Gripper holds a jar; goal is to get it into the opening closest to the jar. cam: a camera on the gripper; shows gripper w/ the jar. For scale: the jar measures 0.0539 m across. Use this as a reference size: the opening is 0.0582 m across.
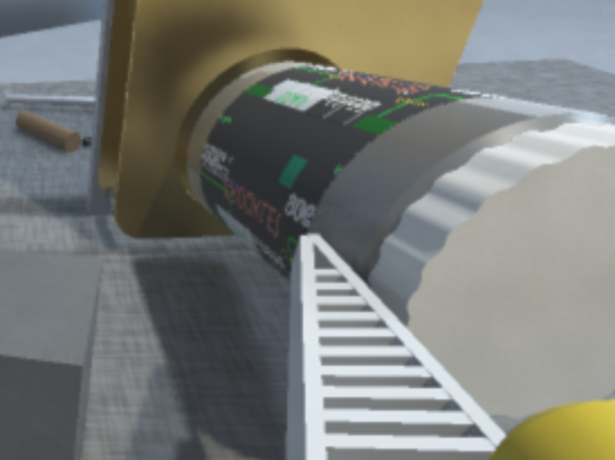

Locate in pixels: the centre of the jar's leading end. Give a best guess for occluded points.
(266, 147)

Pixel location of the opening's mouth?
(261, 138)

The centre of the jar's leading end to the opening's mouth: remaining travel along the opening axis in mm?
5.7 mm

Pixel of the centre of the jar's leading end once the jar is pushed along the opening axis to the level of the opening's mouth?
(259, 141)

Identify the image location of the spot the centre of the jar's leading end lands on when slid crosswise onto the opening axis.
(268, 143)

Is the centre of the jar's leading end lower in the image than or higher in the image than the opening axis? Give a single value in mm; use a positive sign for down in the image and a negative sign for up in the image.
1.2

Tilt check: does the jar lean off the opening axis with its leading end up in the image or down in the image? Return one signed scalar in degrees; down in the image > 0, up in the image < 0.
8

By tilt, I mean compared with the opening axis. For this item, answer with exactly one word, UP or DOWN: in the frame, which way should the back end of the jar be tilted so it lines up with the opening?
DOWN

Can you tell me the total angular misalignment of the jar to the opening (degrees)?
8
